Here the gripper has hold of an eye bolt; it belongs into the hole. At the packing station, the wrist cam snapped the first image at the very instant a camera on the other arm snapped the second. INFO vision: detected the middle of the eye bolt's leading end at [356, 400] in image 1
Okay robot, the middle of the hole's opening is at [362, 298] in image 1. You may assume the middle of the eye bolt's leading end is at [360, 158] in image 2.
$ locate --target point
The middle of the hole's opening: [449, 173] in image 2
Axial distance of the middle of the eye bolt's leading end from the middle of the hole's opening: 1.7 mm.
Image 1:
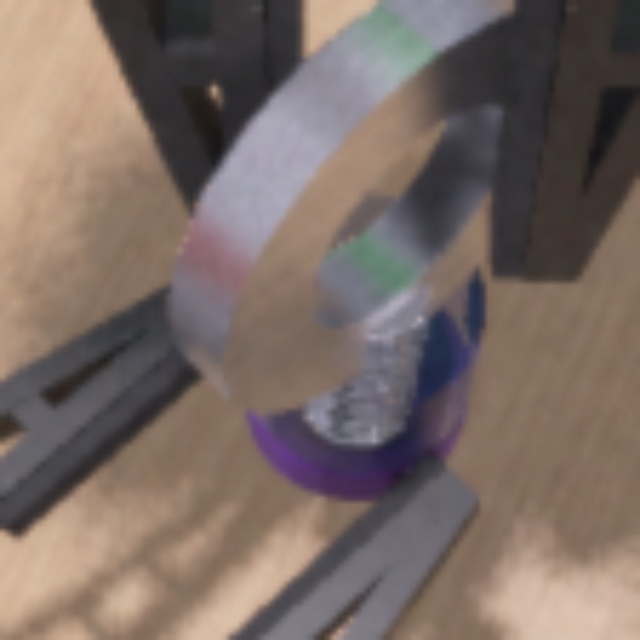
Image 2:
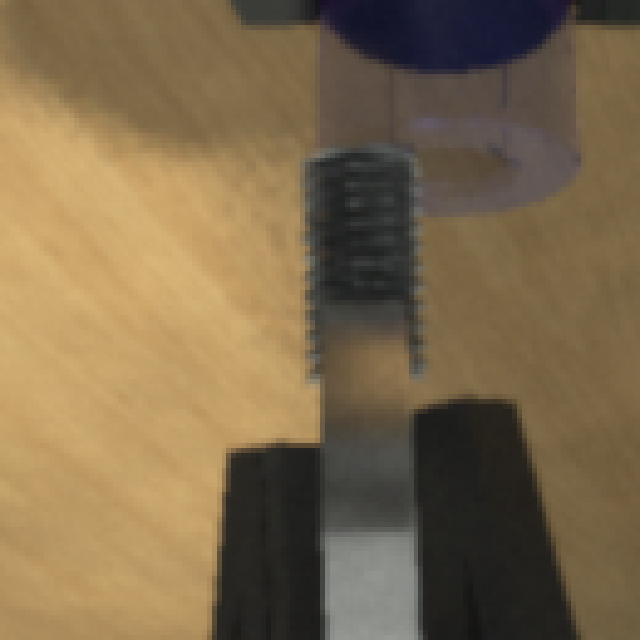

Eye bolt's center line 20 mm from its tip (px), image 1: [373, 276]
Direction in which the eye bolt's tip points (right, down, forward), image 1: [-0.05, 0.60, 0.80]
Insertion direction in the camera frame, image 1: [-0.01, 0.53, 0.85]
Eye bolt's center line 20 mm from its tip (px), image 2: [368, 401]
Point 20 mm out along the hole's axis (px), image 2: [452, 397]
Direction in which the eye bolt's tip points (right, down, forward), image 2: [-0.04, -0.91, 0.41]
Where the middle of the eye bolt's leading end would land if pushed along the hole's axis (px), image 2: [360, 138]
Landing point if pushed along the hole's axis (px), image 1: [355, 408]
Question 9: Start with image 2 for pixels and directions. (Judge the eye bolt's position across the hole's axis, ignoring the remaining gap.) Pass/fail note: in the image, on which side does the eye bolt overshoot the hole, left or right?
Left
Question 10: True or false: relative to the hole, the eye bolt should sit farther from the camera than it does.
True
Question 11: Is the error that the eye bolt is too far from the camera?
No
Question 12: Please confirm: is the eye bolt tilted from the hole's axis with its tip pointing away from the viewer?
No
